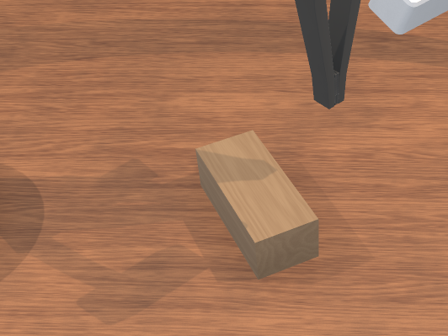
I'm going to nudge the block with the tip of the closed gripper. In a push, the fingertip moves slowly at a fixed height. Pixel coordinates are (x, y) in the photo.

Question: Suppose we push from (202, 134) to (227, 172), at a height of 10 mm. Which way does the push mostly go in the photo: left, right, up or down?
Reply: down

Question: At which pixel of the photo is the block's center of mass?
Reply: (255, 200)

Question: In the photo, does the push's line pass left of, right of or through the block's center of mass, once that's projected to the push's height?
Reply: Through it

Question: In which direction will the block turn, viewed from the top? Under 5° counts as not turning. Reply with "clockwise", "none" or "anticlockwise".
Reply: none
